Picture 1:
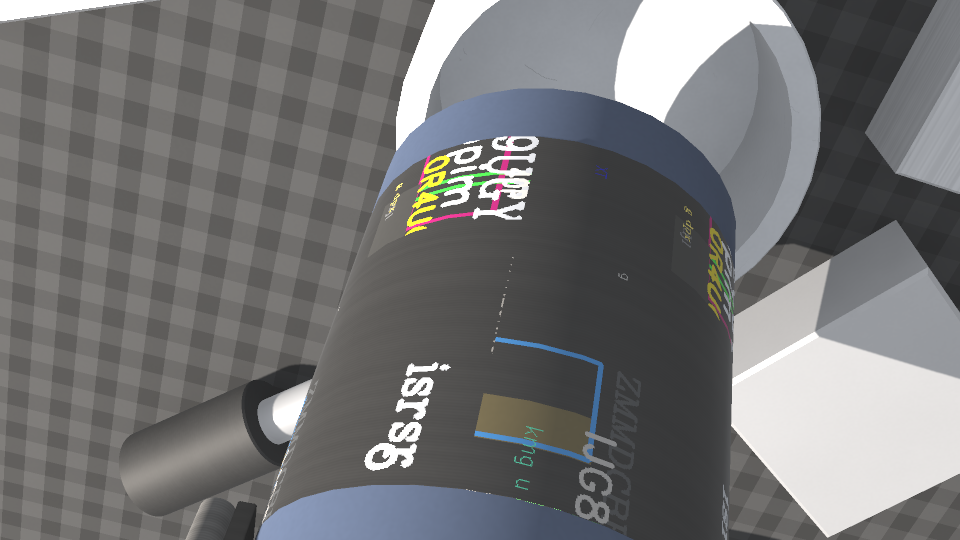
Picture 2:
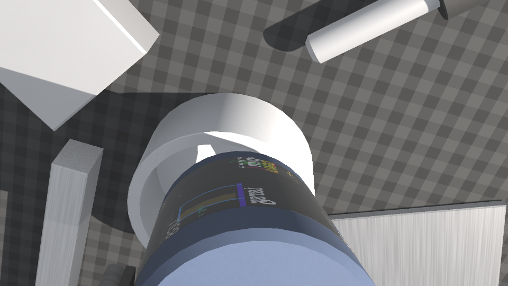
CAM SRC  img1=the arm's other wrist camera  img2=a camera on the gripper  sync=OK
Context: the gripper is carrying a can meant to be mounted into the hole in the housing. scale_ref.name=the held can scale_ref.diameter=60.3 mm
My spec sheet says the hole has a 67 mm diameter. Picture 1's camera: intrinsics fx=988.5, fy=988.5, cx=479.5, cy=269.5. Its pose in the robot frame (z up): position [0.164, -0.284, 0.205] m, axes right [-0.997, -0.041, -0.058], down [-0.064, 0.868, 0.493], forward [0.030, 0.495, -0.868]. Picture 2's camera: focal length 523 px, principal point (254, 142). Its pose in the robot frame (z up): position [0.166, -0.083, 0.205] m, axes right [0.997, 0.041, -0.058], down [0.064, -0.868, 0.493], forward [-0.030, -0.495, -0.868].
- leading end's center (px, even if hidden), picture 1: (556, 220)
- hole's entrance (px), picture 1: (605, 149)
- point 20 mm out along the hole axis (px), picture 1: (611, 196)
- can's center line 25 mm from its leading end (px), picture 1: (534, 334)
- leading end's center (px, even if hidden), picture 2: (239, 229)
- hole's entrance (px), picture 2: (221, 215)
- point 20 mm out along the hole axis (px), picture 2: (215, 248)
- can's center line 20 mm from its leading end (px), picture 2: (241, 249)
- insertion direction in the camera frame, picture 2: [0.06, -0.49, 0.87]
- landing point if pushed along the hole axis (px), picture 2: (242, 203)
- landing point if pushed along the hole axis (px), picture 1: (555, 180)

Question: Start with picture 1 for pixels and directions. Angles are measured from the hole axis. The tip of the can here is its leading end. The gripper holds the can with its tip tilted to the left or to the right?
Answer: The tip is tilted to the right.

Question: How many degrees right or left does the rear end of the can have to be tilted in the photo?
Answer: 10° right.

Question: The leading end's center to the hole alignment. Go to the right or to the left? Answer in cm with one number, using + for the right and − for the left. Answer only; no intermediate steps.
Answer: 0.96

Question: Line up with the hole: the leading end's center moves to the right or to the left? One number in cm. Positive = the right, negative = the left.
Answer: 0.96

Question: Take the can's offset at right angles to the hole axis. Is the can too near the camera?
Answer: No

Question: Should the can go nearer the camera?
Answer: Yes

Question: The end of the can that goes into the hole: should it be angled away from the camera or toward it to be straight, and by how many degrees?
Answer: Away from the camera, 19°

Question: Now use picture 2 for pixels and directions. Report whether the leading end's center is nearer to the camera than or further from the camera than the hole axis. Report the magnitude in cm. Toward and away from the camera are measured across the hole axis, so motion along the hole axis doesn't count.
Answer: nearer, 0.78 cm

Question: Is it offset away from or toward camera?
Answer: Toward
